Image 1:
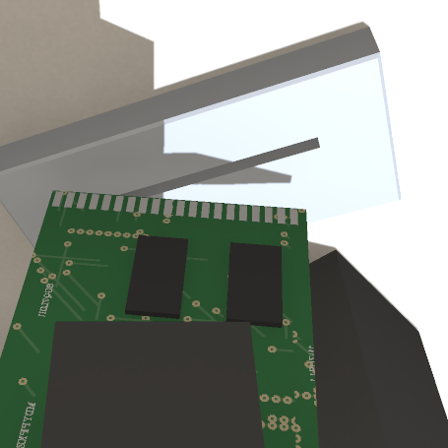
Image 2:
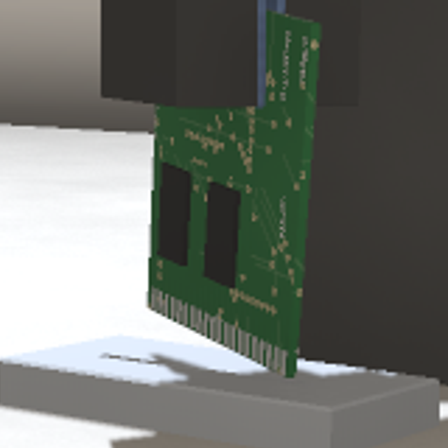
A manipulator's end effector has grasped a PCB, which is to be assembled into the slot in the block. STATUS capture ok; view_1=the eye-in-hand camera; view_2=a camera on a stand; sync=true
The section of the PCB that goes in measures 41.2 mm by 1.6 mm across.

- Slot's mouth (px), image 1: [193, 178]
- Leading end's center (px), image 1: [177, 202]
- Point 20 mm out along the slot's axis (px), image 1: [200, 267]
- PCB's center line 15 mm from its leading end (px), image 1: [169, 269]
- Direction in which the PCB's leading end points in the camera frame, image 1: [0.11, -0.74, 0.67]
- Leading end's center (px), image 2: [218, 341]
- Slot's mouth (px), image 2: [203, 369]
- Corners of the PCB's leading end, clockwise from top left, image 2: [147, 309], [156, 308], [295, 377], [286, 378]
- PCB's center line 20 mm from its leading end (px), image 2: [225, 215]
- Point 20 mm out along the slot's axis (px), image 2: [202, 242]
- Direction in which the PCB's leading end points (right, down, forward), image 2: [-0.10, 0.93, 0.36]
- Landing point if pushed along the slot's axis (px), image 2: [218, 372]
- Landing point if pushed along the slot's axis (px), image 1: [176, 182]
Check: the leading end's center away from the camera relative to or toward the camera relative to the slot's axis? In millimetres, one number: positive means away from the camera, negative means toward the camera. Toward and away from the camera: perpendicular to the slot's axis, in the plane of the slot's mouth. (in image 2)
-2
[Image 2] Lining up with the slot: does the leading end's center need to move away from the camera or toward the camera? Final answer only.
Away
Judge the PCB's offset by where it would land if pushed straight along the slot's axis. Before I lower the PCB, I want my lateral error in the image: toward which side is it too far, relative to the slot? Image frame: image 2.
The right.
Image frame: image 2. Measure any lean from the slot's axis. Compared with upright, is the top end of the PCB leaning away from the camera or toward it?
toward
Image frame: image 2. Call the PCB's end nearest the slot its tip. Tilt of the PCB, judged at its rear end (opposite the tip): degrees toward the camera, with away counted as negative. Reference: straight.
6.1°
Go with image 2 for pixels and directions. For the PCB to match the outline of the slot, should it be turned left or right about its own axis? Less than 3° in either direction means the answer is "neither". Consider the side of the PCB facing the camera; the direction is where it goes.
Right
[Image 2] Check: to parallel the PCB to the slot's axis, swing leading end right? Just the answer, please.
Yes
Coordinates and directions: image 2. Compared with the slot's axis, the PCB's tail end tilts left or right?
Right
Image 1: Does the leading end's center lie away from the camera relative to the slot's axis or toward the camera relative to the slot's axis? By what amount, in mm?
Away, 1 mm
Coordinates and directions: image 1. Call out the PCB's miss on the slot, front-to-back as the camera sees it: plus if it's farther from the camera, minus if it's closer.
+1 mm
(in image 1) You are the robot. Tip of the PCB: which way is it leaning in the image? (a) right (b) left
a
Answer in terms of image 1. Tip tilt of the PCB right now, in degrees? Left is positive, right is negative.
-6.9°
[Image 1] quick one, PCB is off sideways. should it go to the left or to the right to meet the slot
to the right
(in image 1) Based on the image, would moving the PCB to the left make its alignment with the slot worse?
Yes
